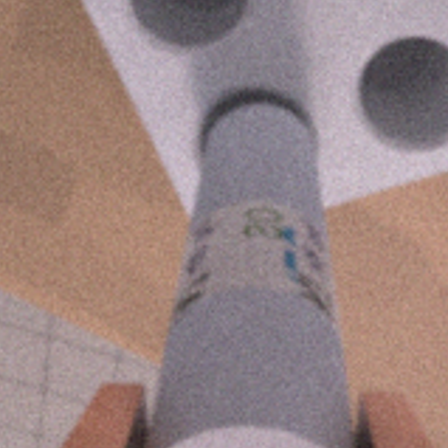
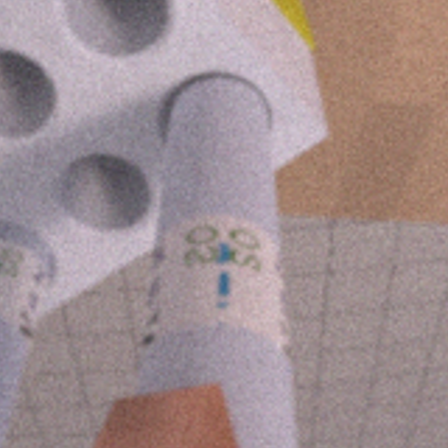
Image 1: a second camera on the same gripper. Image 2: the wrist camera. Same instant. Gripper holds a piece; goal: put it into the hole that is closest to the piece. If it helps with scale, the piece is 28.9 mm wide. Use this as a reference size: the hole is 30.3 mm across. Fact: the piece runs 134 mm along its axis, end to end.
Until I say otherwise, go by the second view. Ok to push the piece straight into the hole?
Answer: Not yet. Move the piece 1.4 mm left and 2.0 mm farther from the camera. Then push it straight in.
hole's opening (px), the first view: (254,145)
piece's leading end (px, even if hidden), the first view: (260,154)
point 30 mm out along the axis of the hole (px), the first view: (252,185)
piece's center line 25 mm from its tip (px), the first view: (259,188)
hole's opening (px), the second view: (214,122)
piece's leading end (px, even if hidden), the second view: (219,119)
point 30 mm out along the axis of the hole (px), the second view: (213,177)
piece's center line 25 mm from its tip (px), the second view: (218,165)
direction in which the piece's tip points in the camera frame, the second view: [0.00, -0.42, 0.91]
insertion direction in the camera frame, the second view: [0.00, -0.42, 0.91]
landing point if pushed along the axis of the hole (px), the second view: (219,116)
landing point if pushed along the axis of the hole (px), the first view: (260,151)
